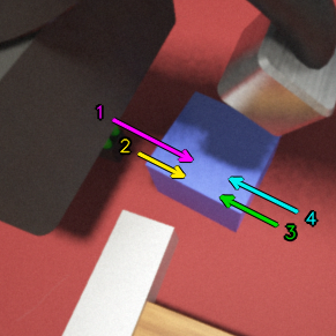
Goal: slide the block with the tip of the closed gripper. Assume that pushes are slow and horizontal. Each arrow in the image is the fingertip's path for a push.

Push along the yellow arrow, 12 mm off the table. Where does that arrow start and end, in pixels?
From [139, 153] to [182, 175]

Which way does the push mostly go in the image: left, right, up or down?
right

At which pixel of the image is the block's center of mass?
[216, 162]

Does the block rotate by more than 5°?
Yes.
